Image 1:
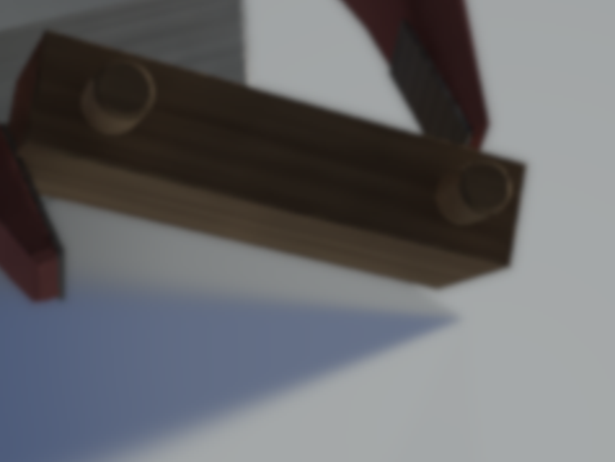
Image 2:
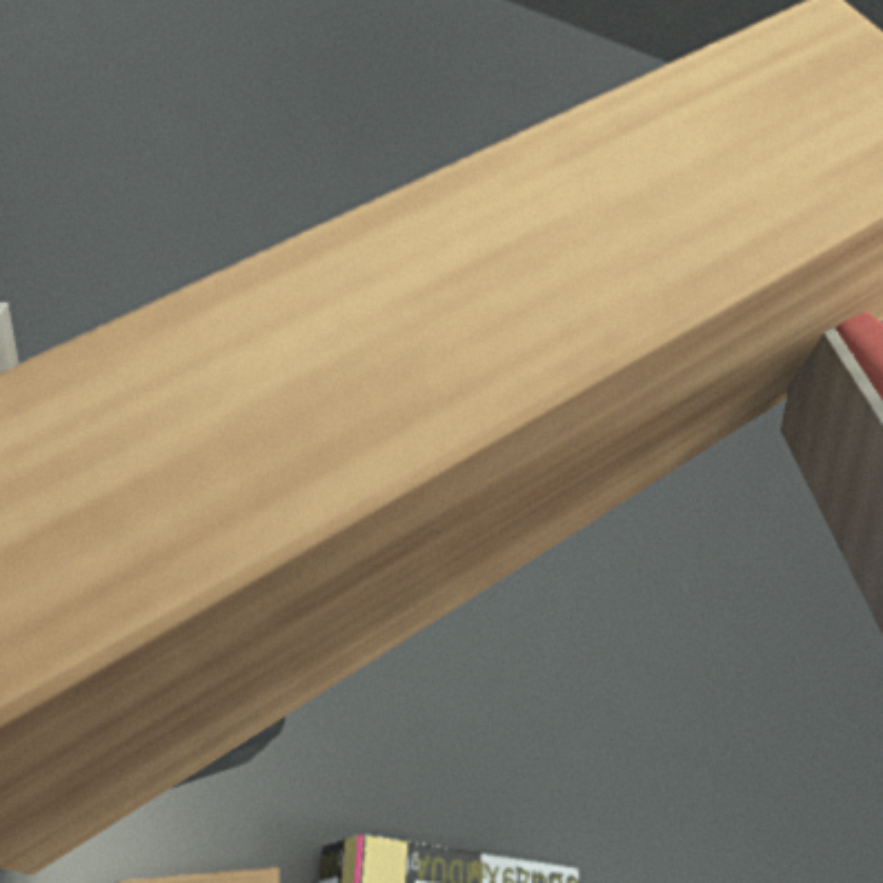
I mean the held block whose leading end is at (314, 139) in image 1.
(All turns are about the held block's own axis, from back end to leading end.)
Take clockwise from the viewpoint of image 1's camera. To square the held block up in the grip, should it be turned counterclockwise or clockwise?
Counterclockwise

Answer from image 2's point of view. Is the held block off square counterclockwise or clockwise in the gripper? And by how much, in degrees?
30° counterclockwise

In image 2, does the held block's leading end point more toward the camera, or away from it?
Away
